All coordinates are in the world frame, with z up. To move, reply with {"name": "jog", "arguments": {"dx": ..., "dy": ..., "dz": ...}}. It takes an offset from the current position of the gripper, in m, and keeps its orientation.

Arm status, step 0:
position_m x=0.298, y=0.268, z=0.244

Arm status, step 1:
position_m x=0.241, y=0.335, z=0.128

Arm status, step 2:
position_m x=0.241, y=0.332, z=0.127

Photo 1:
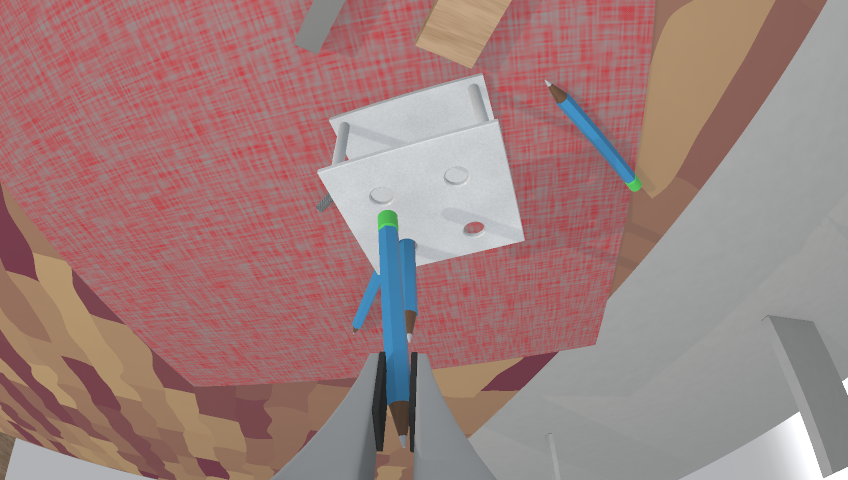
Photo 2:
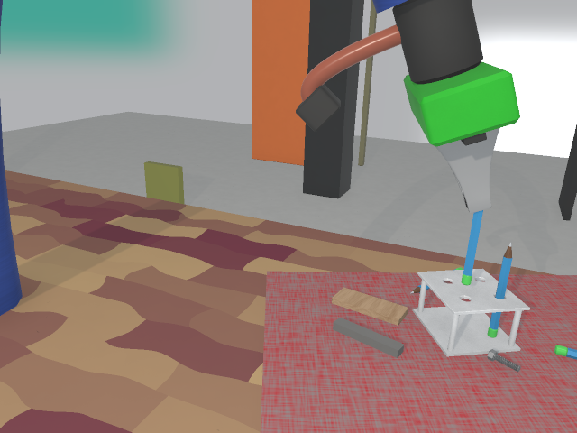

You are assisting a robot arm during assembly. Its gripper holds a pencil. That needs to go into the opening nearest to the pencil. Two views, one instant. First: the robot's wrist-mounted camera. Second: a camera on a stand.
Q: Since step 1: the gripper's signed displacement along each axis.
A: x=0.000, y=-0.003, z=-0.001

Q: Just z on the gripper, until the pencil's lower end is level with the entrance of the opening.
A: {"name": "jog", "arguments": {"dx": 0.000, "dy": 0.000, "dz": -0.012}}

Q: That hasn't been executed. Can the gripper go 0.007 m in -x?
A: {"name": "jog", "arguments": {"dx": -0.007, "dy": 0.000, "dz": 0.000}}
